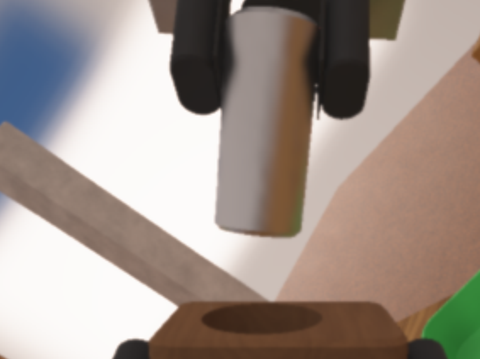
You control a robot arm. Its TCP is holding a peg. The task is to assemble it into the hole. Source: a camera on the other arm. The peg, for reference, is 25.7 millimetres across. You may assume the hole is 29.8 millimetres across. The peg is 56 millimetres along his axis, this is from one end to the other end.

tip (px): (257,232)
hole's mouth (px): (262,316)
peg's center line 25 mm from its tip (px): (264,142)
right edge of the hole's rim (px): (322,316)
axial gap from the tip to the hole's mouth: 17.8 mm
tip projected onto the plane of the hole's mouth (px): (258,291)

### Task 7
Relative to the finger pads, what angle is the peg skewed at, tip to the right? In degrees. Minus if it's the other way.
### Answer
-4

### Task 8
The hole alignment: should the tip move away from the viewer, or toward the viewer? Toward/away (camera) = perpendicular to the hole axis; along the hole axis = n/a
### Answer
toward

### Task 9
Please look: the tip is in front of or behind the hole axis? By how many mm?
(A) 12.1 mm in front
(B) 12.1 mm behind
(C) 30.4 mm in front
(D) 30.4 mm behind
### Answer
D

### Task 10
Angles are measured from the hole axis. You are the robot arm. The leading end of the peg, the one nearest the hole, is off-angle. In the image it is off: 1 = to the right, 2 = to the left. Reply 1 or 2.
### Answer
2
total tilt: 6°
